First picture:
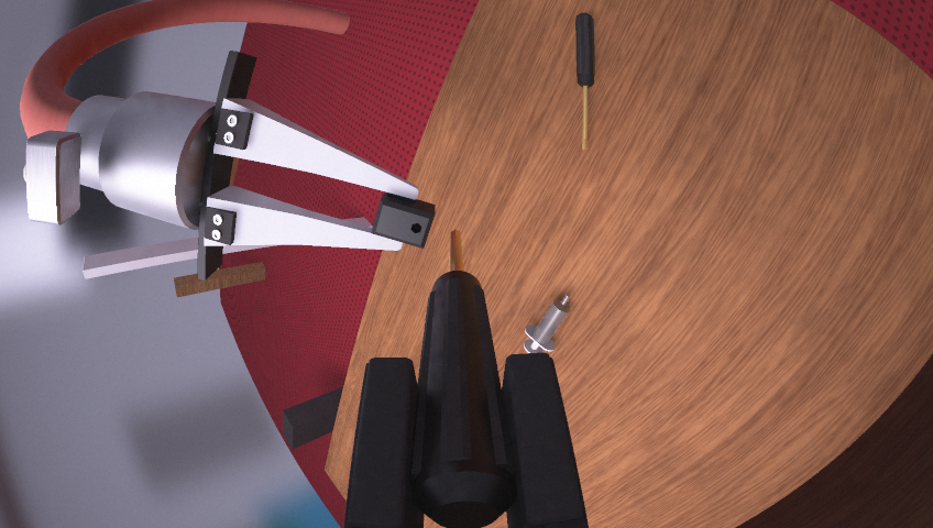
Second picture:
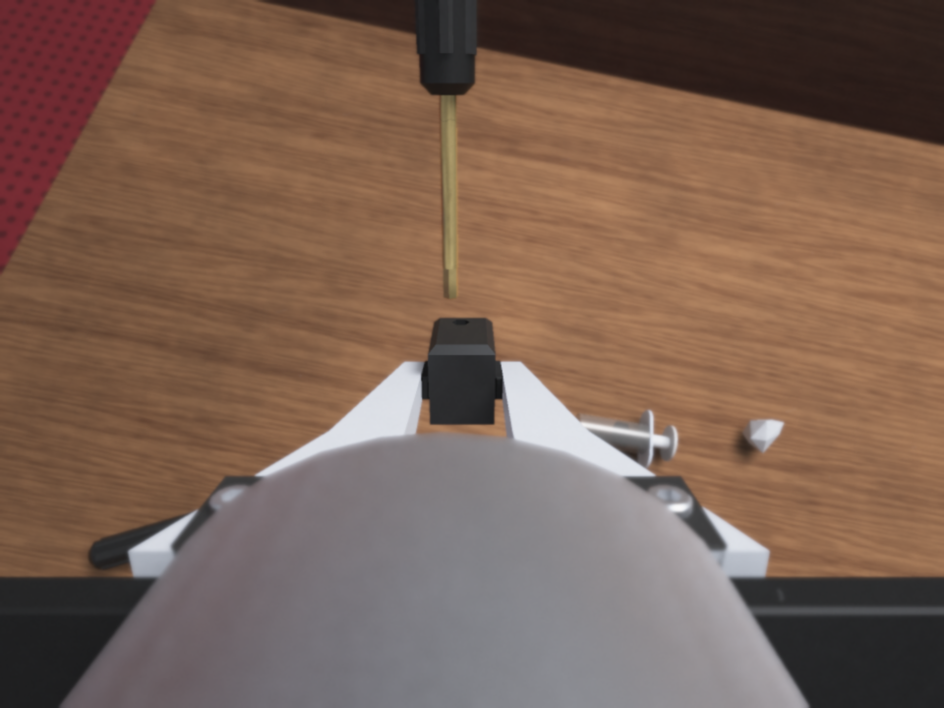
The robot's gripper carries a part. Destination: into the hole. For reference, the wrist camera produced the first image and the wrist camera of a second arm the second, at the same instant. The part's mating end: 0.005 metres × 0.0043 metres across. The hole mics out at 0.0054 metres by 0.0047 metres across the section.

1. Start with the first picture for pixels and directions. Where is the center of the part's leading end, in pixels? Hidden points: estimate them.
x=455, y=234

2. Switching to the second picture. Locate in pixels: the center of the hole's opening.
x=460, y=322

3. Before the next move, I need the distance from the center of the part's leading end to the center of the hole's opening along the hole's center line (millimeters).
2.2

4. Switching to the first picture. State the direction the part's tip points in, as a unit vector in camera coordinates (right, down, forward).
[-0.04, -0.37, 0.93]

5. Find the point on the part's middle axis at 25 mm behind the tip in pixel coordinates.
x=456, y=252

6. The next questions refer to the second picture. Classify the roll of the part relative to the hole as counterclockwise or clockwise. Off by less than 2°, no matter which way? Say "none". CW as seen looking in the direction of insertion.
Counterclockwise

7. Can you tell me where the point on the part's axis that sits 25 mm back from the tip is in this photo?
x=449, y=219

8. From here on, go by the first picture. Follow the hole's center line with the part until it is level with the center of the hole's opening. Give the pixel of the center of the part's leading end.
x=455, y=232

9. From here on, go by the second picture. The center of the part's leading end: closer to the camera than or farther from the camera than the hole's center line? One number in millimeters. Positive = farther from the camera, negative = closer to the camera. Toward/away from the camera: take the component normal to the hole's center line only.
+18.2

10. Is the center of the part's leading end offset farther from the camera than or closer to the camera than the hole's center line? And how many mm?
18.2 mm farther

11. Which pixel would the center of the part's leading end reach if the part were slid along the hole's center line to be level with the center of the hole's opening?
x=450, y=303

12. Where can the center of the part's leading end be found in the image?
x=450, y=297

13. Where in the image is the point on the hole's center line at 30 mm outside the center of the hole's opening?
x=459, y=218

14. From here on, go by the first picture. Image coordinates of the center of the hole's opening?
x=416, y=228

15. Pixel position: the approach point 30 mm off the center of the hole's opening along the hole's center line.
x=412, y=250

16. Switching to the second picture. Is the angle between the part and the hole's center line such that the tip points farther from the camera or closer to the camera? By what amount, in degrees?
2° farther

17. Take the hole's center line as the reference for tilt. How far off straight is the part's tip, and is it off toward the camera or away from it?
2°, away from the camera

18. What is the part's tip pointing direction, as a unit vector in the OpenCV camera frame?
[0.00, 0.91, 0.42]
